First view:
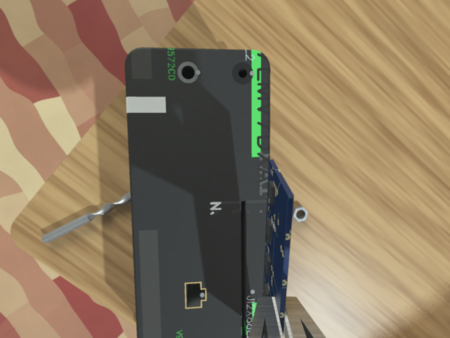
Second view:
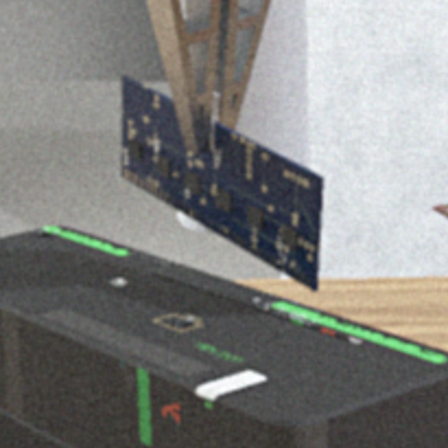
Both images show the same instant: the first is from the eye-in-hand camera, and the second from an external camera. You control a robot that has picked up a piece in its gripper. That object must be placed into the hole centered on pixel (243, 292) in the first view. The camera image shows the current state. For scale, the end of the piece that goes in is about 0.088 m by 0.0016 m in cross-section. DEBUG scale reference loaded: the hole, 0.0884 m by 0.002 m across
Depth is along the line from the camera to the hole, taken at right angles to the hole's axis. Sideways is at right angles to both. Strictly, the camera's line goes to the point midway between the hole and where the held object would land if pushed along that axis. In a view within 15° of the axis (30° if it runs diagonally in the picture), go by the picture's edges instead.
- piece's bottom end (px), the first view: [266, 260]
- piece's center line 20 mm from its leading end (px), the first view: [273, 295]
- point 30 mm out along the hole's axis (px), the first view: [256, 335]
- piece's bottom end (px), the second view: [212, 230]
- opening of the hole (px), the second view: [245, 304]
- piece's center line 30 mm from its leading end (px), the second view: [214, 137]
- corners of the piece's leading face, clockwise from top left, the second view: [125, 180], [129, 179], [313, 288], [308, 289]
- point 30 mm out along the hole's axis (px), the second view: [242, 199]
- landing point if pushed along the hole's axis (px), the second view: [214, 282]
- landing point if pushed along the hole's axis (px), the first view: [258, 246]
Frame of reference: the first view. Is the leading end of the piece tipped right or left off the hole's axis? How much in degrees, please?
right, 10 degrees
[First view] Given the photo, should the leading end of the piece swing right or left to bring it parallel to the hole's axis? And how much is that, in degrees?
left, 10 degrees
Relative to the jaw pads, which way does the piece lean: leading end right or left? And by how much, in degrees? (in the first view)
0 degrees
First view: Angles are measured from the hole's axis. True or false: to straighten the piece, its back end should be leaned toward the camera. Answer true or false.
true
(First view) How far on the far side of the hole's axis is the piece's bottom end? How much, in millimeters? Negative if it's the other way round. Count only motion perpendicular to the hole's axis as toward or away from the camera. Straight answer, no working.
-18.2
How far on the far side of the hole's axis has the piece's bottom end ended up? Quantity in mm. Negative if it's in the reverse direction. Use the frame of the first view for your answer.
-18.2
